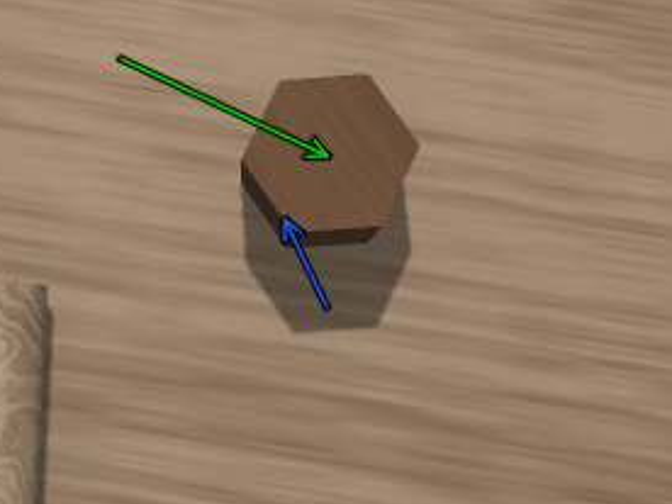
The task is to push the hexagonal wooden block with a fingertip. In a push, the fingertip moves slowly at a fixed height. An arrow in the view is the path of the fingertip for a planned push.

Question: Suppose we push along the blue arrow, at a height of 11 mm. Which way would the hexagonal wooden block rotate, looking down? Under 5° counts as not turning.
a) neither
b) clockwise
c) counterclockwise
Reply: b
